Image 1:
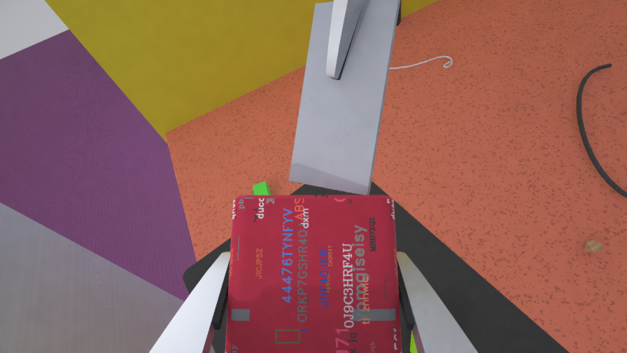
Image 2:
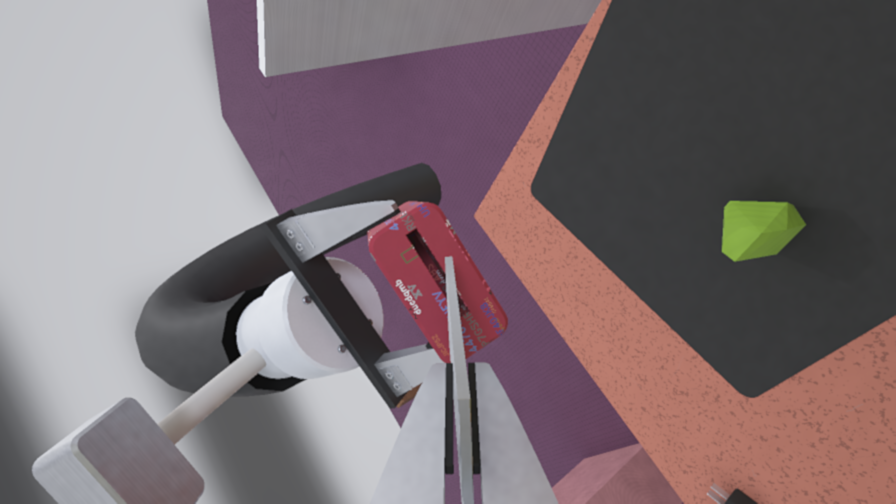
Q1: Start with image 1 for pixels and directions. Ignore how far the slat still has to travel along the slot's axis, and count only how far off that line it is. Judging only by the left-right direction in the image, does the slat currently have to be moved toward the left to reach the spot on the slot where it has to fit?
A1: Yes
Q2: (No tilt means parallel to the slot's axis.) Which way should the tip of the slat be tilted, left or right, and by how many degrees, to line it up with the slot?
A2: Right, 9 degrees
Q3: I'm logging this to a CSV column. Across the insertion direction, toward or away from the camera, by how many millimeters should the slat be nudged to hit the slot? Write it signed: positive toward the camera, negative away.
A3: -2.0
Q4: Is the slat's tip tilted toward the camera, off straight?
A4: No.
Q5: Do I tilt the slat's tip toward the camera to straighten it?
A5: Yes.
